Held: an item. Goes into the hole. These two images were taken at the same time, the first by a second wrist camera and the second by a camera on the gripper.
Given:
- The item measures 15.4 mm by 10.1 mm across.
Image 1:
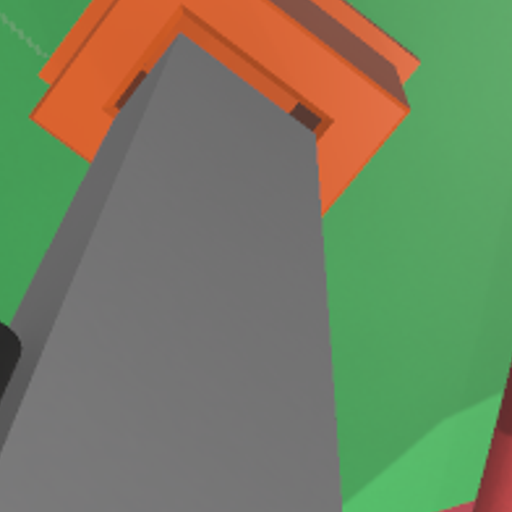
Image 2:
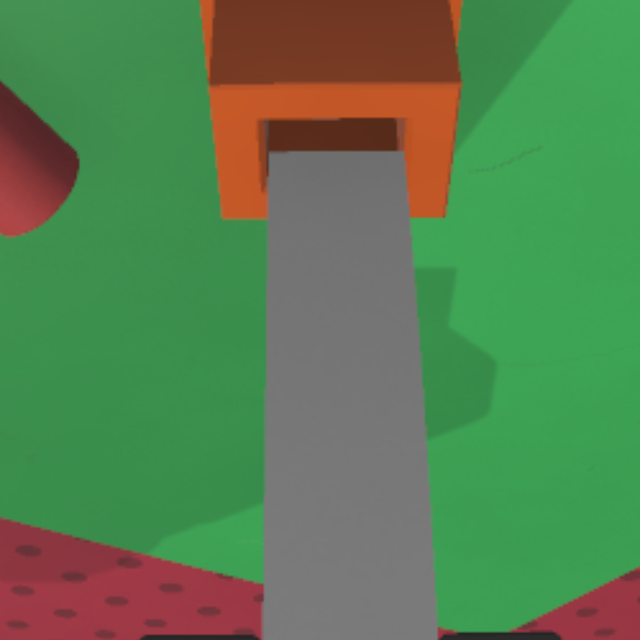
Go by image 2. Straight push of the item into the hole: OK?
Yes. It's lined up and straight, so push it straight in.
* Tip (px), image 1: (215, 125)
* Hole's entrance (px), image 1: (217, 114)
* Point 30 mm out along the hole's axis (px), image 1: (192, 229)
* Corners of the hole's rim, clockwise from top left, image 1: (182, 15), (322, 121), (250, 210), (112, 107)
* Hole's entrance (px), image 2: (335, 156)
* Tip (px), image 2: (335, 179)
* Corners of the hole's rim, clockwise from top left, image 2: (264, 124), (406, 123), (401, 187), (267, 188)
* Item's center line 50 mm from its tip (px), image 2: (347, 572)
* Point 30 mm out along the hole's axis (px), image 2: (341, 363)
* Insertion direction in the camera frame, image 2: [0.01, -0.89, 0.46]
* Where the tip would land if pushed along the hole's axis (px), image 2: (335, 156)
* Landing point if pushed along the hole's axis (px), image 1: (217, 114)
